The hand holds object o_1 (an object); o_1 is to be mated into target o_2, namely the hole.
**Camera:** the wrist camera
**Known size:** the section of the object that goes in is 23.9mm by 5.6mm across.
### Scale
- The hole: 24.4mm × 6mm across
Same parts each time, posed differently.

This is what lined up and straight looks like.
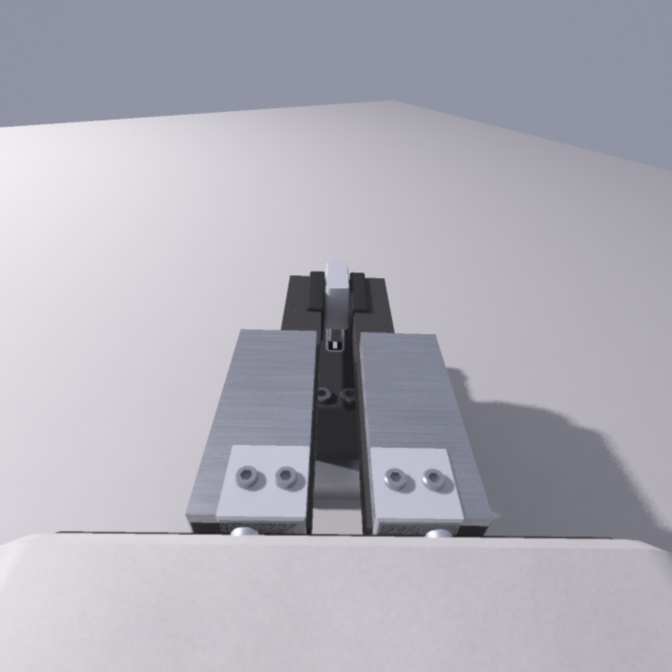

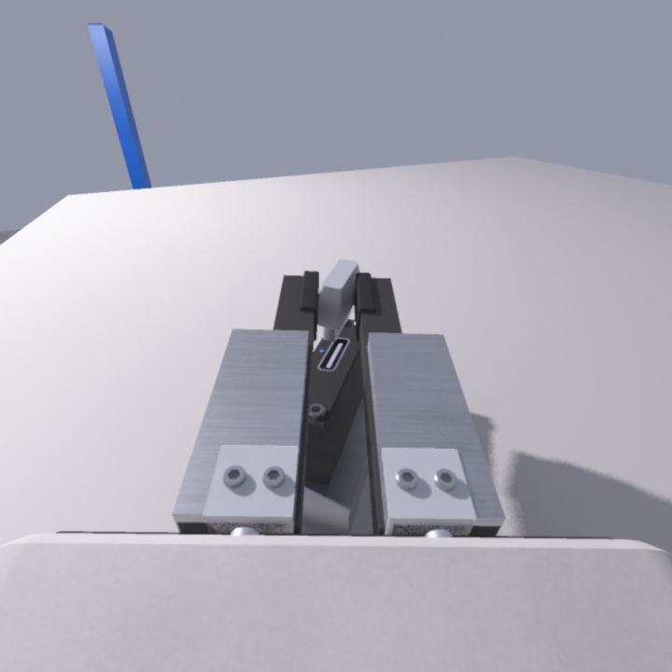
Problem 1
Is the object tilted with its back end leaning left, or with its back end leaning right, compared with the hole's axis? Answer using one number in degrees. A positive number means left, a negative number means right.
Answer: -4
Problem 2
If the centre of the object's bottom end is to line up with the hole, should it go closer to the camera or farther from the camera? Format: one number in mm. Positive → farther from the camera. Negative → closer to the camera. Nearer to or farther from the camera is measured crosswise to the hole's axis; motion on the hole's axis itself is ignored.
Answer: -5
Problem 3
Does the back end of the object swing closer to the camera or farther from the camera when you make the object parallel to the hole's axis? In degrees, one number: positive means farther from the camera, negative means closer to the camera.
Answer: 8
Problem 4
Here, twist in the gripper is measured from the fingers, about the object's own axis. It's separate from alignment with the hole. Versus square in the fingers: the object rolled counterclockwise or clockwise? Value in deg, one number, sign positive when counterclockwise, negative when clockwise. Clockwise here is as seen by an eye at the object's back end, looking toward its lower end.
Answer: -19
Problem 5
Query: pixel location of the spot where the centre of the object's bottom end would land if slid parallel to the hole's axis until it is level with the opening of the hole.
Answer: (339, 346)

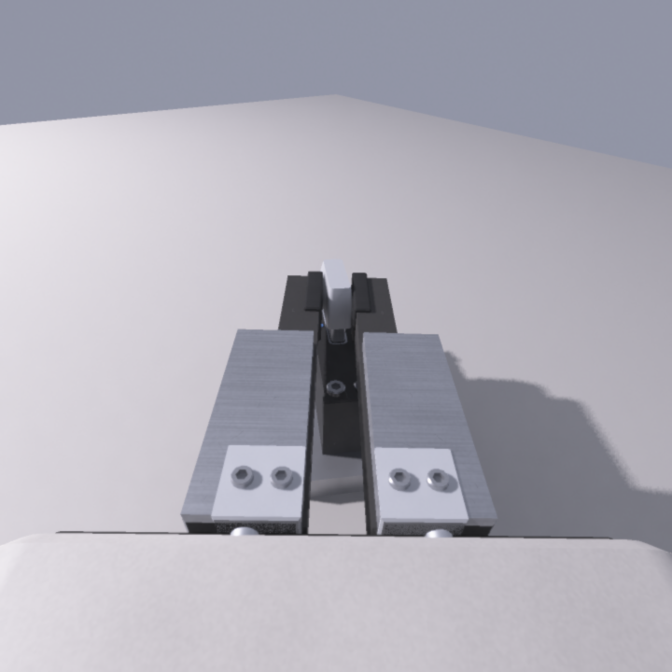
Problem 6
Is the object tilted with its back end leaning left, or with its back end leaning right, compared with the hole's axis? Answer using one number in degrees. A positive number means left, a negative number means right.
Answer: 0
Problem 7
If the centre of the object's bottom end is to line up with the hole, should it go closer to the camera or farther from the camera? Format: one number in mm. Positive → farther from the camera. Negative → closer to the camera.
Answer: 0
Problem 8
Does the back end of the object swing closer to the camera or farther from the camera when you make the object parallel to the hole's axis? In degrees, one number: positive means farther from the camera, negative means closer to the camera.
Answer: 0
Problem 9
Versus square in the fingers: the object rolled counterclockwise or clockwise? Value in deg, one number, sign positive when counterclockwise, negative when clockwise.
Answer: 8
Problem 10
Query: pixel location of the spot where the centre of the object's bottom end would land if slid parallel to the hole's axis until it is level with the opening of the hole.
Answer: (334, 324)

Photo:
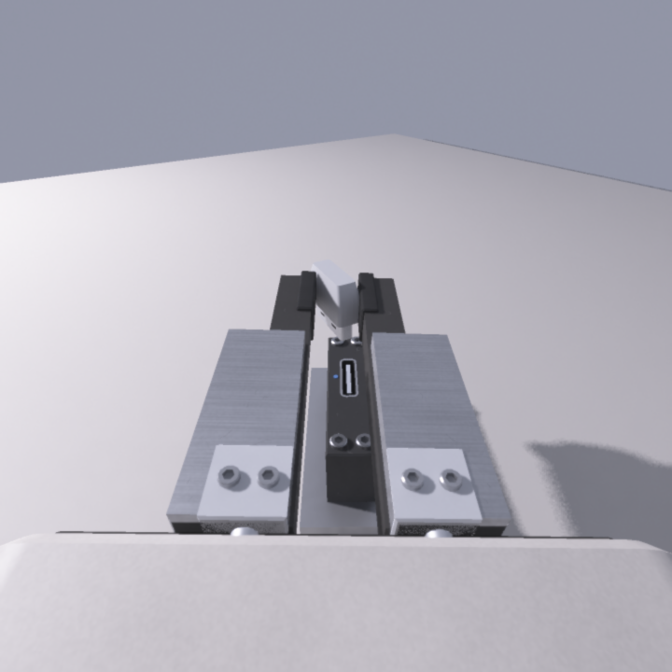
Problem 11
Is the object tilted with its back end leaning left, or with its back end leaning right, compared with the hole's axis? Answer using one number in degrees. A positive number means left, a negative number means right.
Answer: 0
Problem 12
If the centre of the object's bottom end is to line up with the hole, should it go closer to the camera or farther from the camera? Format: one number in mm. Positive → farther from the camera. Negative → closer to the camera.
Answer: -3
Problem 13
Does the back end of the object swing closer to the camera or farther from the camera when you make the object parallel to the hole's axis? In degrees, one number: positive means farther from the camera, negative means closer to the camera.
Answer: 0
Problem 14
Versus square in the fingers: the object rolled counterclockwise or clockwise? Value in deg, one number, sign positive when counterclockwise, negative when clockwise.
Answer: 27
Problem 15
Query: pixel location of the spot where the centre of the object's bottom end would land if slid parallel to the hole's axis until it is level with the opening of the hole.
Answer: (334, 372)
